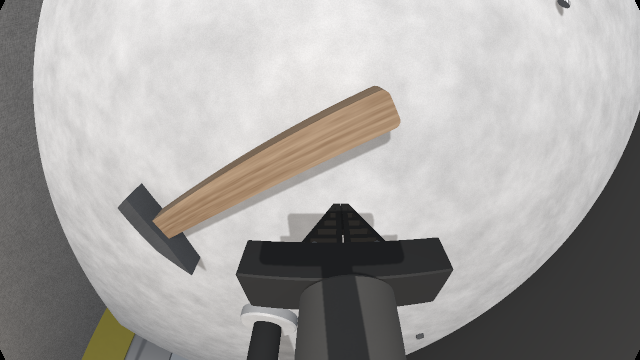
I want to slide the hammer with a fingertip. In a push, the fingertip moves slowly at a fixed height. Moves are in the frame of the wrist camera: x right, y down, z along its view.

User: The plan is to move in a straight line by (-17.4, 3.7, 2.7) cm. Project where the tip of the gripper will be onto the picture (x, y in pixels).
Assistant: (170, 234)

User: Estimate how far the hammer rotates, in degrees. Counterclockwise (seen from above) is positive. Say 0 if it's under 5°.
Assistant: 0
